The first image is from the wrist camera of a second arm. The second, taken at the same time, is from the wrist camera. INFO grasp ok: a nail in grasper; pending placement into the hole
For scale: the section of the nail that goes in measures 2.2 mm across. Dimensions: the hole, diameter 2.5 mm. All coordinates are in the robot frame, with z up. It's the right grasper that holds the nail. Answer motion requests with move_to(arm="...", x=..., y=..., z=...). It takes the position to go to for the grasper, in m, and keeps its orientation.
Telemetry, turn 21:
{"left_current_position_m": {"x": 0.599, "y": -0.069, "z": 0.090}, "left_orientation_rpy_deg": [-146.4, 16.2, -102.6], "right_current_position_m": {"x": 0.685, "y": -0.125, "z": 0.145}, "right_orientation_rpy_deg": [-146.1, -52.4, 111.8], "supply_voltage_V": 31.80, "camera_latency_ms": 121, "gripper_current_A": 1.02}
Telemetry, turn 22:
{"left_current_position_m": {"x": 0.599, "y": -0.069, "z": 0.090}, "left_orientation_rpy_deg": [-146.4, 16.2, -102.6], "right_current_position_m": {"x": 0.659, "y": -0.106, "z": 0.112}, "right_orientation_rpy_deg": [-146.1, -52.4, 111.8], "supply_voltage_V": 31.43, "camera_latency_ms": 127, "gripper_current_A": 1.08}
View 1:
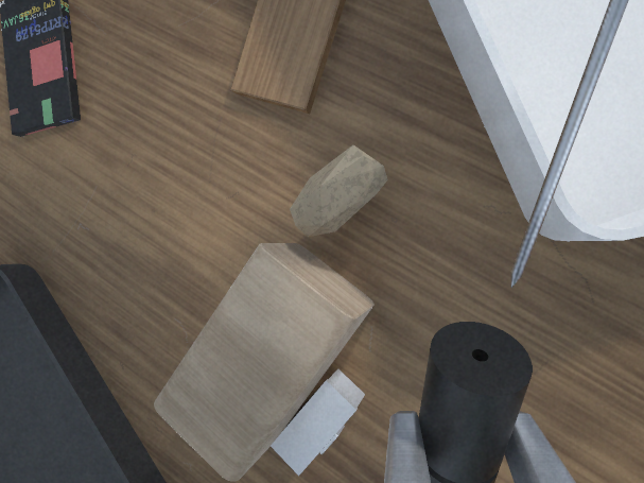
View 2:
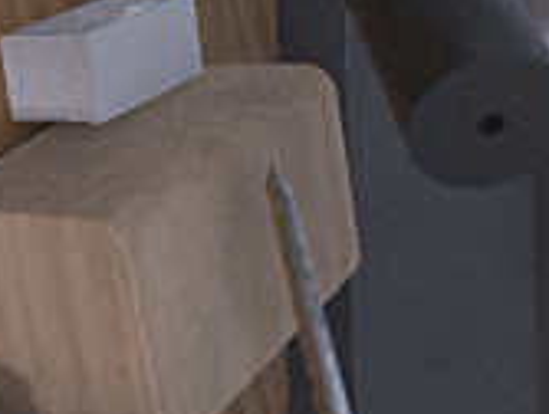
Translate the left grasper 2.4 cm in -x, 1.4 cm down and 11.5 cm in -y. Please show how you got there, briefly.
Now at {"x": 0.599, "y": -0.069, "z": 0.090}
Move by {"x": -0.024, "y": -0.115, "z": -0.014}
x: 0.599 - 0.024 = 0.575
y: -0.069 - 0.115 = -0.184
z: 0.090 - 0.014 = 0.076
So: move_to(arm="left", x=0.575, y=-0.184, z=0.076)
